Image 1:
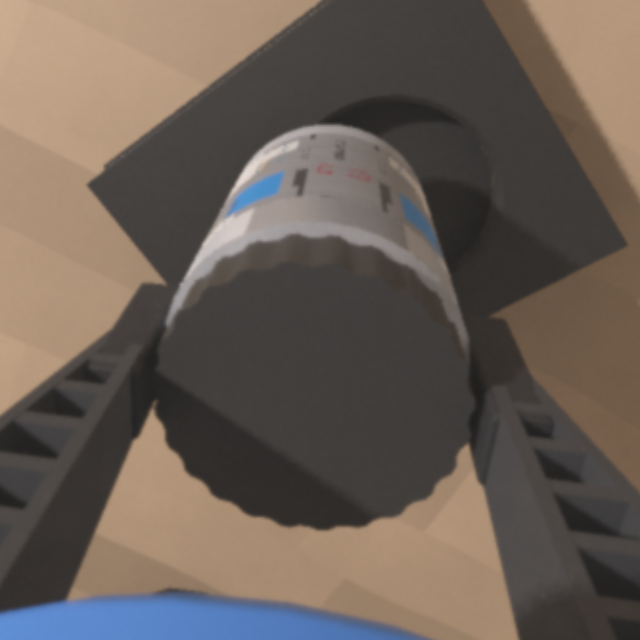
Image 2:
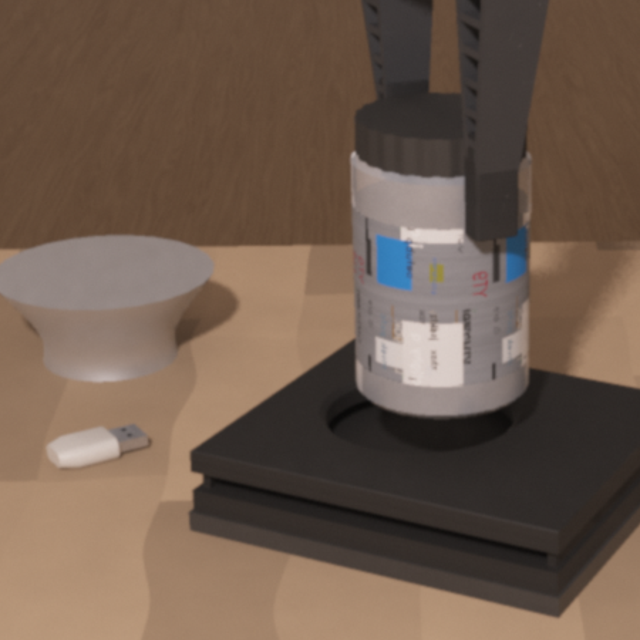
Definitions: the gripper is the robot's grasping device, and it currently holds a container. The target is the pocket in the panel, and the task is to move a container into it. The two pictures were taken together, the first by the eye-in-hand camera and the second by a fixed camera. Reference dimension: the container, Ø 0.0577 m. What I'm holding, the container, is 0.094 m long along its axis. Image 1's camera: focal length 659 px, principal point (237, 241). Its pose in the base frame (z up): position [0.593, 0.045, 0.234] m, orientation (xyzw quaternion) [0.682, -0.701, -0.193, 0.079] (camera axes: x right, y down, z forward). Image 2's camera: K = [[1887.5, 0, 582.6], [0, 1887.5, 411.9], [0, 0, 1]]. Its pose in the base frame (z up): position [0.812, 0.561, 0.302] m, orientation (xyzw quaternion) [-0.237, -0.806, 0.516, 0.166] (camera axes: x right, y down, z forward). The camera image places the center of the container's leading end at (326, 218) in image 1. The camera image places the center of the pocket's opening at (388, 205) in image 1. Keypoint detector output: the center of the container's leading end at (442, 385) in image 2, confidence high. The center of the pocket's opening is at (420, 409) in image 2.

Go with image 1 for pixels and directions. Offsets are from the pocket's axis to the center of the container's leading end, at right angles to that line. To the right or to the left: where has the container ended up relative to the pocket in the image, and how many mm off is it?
To the left, 19.0 mm
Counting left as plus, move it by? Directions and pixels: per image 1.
-19.0 mm
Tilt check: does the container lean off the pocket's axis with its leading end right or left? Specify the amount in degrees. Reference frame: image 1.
0°
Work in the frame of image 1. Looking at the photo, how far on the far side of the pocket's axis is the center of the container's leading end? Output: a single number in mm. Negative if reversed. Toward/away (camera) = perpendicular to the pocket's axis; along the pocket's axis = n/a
-2.8
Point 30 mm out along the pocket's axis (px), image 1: (394, 240)
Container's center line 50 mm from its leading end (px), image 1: (318, 293)
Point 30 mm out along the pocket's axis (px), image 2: (419, 330)
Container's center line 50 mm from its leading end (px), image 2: (442, 245)
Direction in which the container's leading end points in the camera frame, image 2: [-0.03, 0.91, 0.42]
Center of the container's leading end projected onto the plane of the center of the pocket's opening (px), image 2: (443, 430)
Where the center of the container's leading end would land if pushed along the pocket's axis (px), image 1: (328, 200)
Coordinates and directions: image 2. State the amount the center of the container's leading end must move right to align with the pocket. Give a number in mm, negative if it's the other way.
-7.7
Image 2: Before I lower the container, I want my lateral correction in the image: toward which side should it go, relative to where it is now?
The left.
